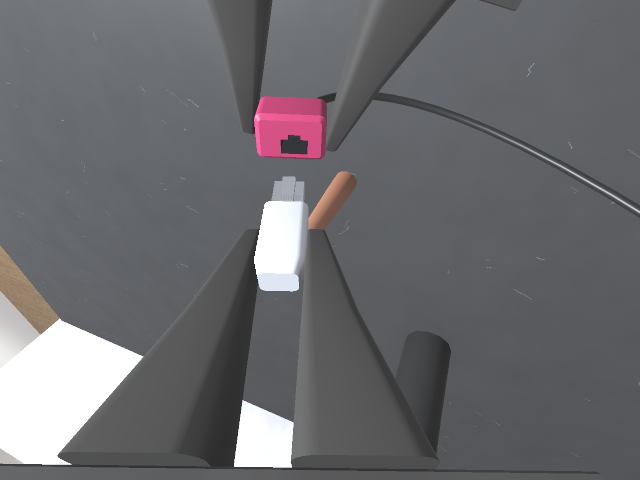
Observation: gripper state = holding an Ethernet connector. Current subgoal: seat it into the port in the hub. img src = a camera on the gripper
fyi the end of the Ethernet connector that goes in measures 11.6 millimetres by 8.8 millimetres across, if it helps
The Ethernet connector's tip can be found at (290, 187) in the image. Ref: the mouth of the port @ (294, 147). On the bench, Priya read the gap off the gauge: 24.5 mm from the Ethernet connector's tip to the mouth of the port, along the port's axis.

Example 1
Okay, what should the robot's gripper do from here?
Move the Ethernet connector 4.3 mm toward the viewer. Then slide it straight in.
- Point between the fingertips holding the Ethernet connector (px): (285, 235)
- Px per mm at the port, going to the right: 2.3
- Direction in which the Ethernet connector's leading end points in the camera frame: [0.01, -0.72, 0.70]
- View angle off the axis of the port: 30°
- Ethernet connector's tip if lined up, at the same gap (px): (290, 178)
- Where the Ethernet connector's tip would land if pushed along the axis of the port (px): (293, 155)
